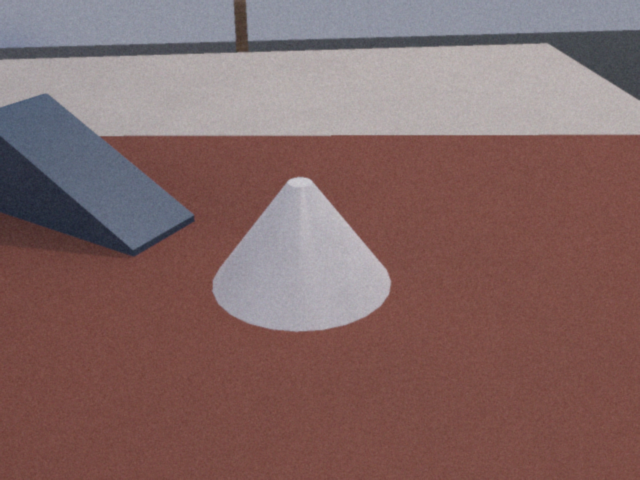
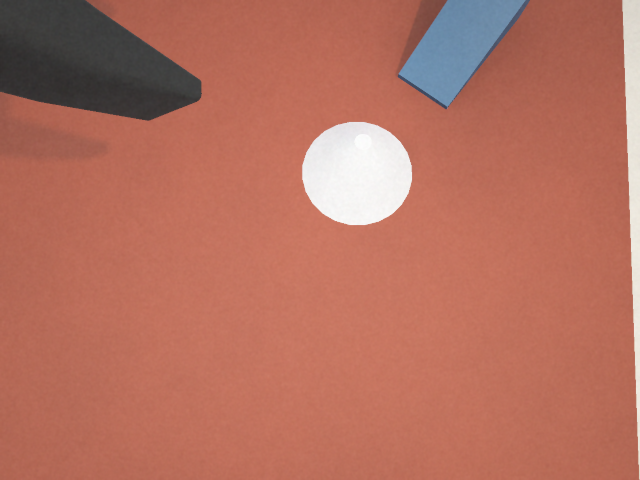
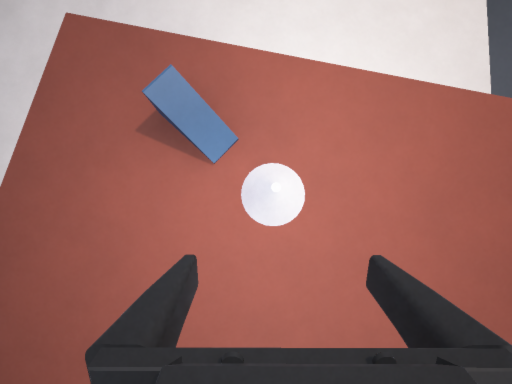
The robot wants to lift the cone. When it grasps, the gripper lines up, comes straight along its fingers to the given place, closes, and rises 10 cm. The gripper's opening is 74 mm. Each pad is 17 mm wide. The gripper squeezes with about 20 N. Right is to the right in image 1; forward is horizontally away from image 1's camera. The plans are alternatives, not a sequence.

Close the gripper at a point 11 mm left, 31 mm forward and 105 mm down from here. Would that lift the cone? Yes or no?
No

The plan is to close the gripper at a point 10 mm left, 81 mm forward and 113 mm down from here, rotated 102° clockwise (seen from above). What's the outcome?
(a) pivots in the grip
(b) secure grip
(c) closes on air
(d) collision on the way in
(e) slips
d
